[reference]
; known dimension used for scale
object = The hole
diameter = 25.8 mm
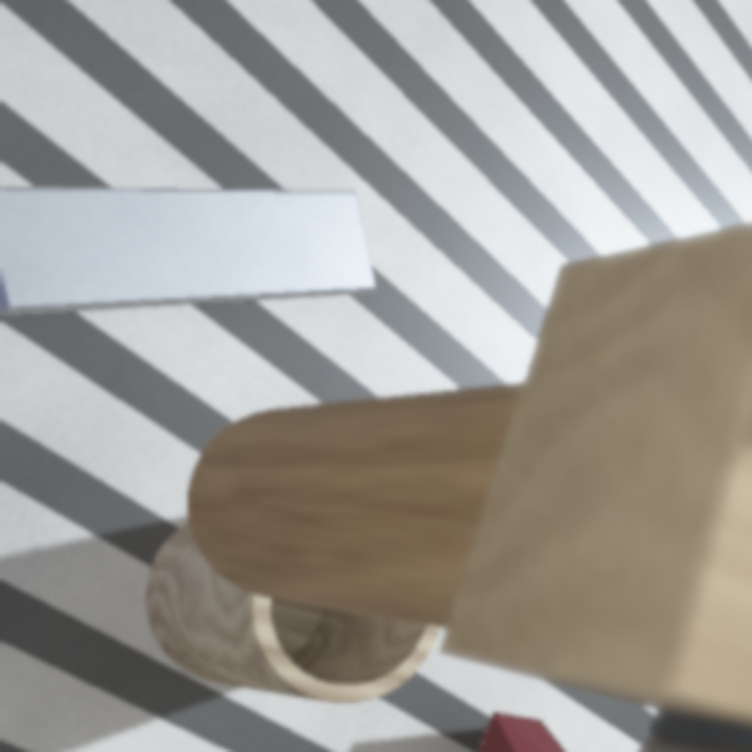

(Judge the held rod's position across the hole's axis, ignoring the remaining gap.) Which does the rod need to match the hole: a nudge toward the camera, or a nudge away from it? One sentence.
It needs a nudge away from the camera.
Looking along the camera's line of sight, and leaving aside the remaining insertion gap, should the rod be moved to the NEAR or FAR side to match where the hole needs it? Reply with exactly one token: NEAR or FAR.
FAR
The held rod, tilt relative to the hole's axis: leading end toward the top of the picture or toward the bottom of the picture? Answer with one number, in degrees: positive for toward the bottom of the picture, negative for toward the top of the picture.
-2
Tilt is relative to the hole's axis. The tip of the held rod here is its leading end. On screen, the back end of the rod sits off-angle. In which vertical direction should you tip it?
Up
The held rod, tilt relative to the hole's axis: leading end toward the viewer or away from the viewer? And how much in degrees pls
4 degrees away
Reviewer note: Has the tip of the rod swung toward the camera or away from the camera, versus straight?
The tip has swung 4° away from the camera.
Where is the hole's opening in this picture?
[355, 601]
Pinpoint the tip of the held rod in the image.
[292, 503]
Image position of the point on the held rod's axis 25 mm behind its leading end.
[378, 506]
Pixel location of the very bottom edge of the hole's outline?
[352, 685]
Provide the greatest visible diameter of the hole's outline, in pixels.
169
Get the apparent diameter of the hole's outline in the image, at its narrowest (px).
159
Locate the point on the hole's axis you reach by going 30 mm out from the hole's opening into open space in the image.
[467, 608]
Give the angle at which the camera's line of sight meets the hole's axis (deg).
28
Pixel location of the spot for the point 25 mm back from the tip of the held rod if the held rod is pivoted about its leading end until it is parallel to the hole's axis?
[393, 499]
